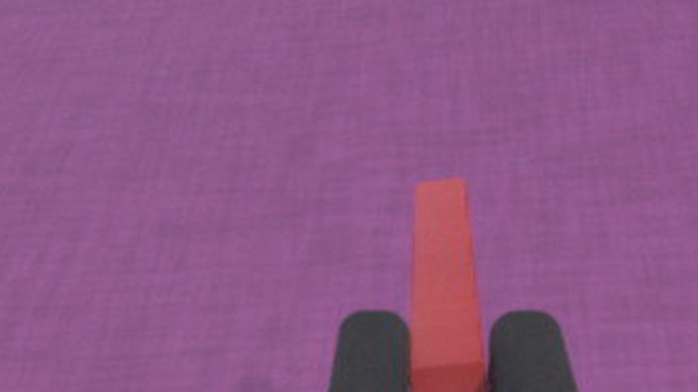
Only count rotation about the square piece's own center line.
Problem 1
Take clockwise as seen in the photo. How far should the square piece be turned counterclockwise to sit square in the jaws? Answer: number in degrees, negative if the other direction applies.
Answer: -7
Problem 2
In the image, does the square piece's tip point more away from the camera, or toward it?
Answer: Away
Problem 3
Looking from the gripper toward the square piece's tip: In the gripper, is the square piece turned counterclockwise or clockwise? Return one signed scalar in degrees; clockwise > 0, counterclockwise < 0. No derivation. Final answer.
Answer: -7
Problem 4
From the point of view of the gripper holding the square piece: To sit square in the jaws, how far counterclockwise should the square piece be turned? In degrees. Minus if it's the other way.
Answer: -7
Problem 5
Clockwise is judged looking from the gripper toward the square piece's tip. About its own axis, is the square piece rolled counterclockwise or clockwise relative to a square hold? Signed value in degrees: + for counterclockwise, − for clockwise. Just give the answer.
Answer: 7
